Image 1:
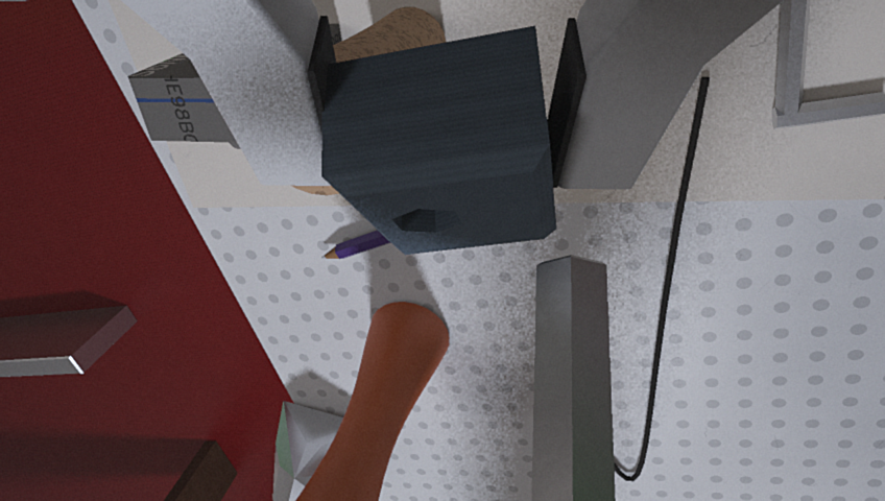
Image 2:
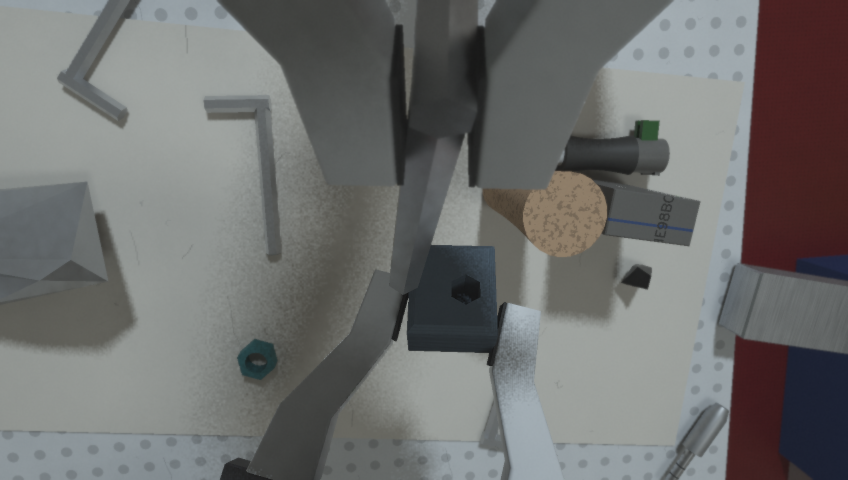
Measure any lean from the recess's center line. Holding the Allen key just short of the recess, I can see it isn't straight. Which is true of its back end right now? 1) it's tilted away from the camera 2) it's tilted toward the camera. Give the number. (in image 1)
2
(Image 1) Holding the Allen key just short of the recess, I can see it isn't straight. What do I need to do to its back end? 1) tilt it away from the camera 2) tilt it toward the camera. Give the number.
1
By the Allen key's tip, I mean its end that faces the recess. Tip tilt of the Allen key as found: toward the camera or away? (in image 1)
As found, the tip is tilted 9° away from the camera.
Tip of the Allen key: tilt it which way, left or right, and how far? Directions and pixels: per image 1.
7° to the left
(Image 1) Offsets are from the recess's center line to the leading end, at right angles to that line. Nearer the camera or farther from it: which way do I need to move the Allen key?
Farther from it.
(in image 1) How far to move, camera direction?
3.3 mm away from the camera.
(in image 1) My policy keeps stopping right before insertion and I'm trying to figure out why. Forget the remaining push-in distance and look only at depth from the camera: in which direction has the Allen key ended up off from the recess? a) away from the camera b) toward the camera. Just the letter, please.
b
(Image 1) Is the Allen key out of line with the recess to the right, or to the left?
right
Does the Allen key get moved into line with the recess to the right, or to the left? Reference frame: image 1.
left
